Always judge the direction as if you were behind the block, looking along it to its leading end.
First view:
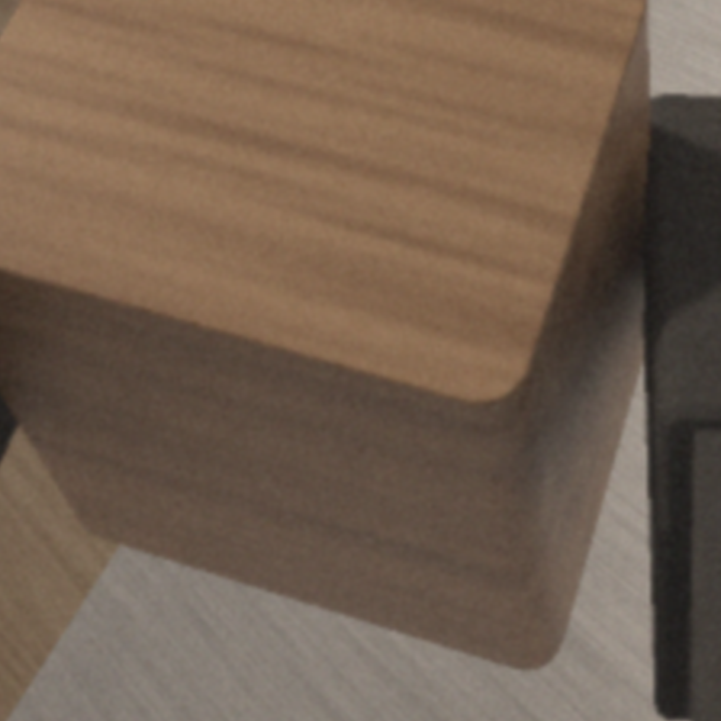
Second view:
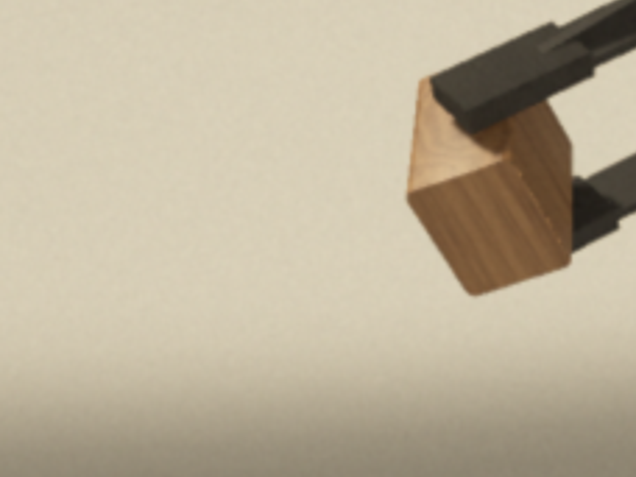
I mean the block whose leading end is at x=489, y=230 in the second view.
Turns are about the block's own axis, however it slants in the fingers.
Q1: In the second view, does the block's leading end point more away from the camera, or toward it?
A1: Toward

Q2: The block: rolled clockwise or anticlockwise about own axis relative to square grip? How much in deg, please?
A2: Clockwise, 16.1°
